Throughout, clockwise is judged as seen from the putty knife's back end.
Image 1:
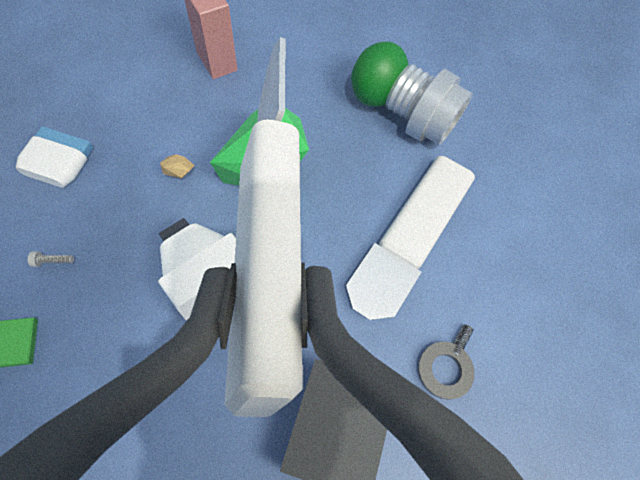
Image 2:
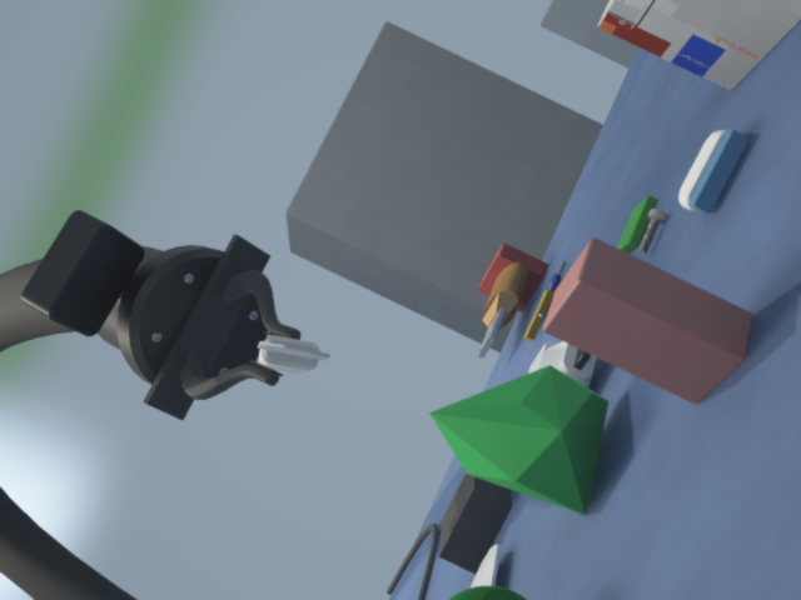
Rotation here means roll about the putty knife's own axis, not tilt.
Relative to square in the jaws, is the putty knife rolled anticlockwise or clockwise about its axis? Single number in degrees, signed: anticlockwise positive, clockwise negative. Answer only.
-16
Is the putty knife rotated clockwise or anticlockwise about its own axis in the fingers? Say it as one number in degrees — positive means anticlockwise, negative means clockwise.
-16
